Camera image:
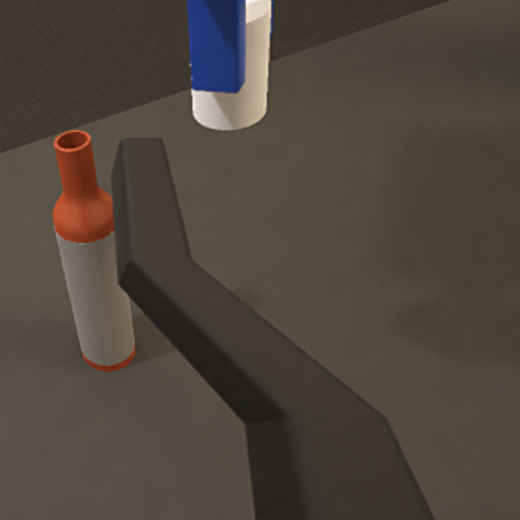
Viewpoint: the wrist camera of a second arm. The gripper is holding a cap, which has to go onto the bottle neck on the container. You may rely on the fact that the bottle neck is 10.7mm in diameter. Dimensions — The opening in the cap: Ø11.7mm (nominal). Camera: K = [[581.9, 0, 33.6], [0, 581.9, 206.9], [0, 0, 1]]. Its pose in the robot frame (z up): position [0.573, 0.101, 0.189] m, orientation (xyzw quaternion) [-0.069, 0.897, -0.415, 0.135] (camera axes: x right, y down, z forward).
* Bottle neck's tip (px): (72, 140)
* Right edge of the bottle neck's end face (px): (90, 138)
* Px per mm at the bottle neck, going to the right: 3.5
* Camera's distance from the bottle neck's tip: 16.8 cm
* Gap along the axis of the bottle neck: 14 mm
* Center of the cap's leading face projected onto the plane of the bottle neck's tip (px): (227, 160)
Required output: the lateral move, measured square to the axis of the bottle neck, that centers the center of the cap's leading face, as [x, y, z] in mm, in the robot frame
[42.3, -10.6, 0.0]
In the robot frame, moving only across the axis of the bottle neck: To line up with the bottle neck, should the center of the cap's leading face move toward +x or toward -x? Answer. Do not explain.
+x
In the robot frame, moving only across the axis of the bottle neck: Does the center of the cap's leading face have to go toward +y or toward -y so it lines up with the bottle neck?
-y
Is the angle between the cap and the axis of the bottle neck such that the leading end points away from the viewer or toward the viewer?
Away
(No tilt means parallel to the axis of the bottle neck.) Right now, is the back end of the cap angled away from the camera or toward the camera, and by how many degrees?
Toward the camera, 4 degrees
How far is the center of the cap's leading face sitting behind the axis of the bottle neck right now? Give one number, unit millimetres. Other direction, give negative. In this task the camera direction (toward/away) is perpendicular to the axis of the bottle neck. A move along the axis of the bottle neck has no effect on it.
-16
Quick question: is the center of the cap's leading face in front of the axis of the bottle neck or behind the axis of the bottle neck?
In front
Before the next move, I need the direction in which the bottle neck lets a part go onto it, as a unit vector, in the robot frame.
[0.00, 0.00, -1.00]
